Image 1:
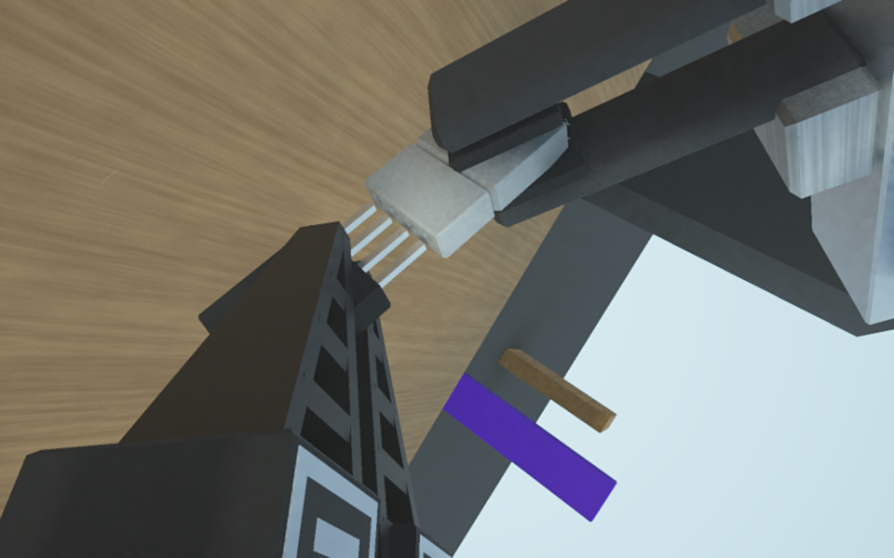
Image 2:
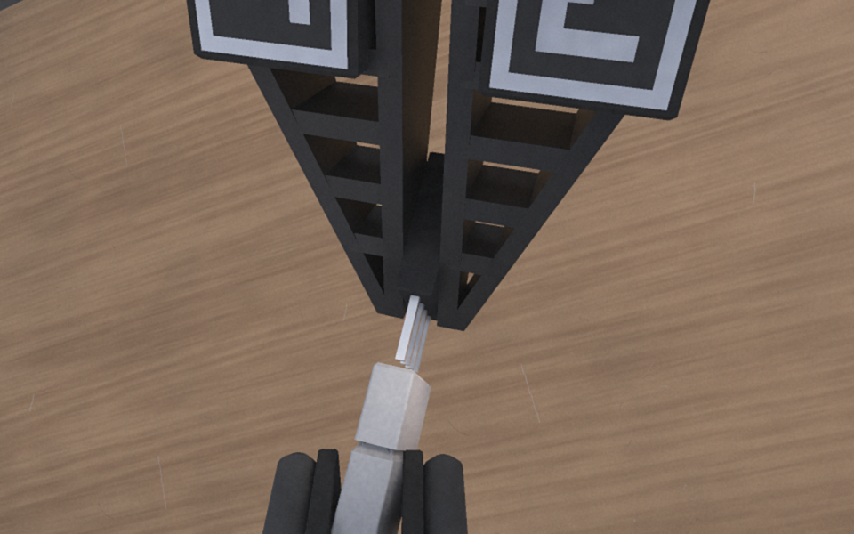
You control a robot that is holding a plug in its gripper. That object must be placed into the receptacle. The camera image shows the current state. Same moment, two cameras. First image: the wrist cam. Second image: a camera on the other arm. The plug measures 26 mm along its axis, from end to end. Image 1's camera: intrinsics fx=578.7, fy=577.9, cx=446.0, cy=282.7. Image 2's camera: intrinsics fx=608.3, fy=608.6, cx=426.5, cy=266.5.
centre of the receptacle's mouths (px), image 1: x=402, y=219
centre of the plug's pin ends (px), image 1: x=397, y=224
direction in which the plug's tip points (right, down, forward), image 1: [0.72, -0.65, 0.24]
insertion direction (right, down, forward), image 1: [0.72, -0.65, 0.24]
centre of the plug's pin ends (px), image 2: x=407, y=366
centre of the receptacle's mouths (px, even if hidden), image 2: x=405, y=374
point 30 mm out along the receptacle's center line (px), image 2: x=458, y=158
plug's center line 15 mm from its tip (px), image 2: x=434, y=254
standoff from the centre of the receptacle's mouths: 1.0 mm
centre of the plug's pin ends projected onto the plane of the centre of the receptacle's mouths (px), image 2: x=405, y=374
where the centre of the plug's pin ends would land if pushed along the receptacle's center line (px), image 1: x=402, y=219
